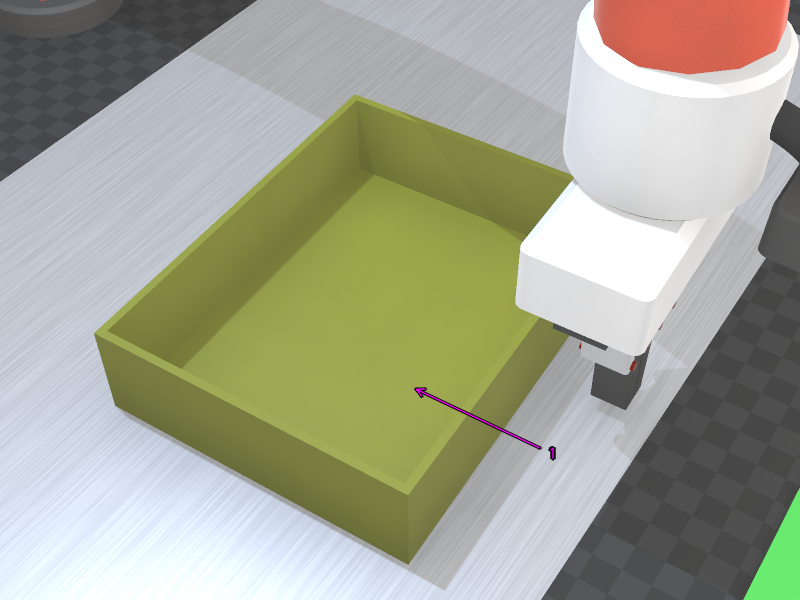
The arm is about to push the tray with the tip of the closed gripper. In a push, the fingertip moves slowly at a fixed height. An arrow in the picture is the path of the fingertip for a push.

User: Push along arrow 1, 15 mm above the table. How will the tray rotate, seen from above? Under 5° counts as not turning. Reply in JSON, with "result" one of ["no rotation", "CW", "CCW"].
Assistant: {"result": "CW"}

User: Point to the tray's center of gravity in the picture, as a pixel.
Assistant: [378, 311]
